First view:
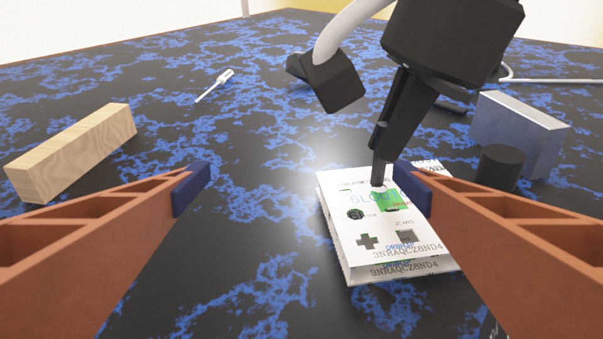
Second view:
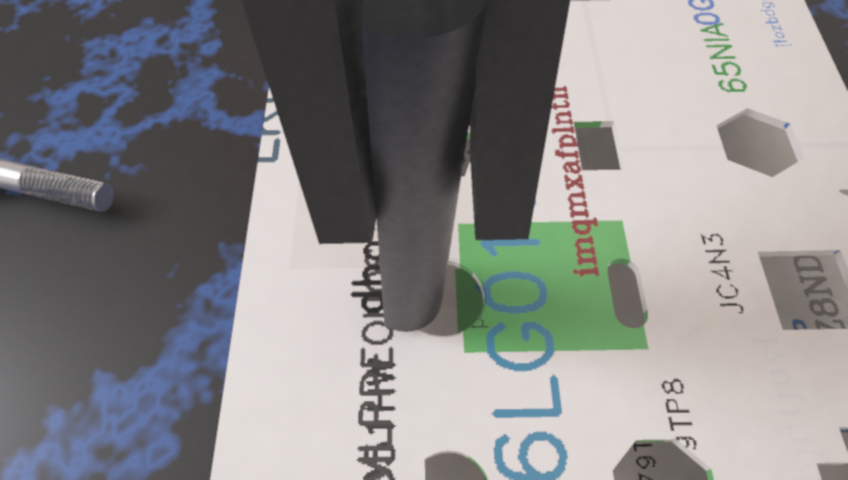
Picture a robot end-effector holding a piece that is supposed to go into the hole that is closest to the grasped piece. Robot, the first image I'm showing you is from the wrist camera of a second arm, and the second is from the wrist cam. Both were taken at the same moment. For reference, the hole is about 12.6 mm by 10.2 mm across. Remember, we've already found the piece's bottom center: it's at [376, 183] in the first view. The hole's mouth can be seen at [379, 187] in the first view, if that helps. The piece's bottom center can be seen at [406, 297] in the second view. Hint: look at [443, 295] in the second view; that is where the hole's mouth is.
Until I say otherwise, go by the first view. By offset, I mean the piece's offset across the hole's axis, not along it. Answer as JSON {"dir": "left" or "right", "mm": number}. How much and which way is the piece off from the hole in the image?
{"dir": "left", "mm": 3}
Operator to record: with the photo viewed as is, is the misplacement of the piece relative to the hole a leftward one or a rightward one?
Leftward
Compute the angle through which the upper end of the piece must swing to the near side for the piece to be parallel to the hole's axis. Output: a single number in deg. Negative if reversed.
-3
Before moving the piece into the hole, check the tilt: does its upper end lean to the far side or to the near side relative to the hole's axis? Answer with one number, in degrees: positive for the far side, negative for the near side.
-3
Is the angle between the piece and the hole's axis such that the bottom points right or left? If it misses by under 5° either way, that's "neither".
neither
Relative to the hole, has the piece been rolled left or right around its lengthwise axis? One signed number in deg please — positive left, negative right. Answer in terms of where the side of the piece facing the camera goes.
1
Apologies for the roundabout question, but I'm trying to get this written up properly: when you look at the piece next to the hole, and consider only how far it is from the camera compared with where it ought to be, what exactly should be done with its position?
Move it closer to the camera
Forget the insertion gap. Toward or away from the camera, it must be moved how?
Toward the camera
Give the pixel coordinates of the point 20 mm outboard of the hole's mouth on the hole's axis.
[381, 166]
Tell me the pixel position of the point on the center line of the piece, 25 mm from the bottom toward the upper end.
[380, 158]
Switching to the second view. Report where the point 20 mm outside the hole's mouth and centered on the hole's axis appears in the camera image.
[444, 231]
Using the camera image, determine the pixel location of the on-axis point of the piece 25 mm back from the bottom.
[407, 212]
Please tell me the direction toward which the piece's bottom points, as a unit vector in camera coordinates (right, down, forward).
[-0.03, 0.48, 0.88]
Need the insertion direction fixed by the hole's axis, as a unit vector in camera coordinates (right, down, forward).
[0.02, 0.48, 0.88]
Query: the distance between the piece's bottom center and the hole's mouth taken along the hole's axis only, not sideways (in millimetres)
0
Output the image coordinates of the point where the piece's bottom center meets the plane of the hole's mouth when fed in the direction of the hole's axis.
[406, 298]
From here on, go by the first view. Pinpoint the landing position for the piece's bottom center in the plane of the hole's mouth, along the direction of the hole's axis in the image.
[376, 183]
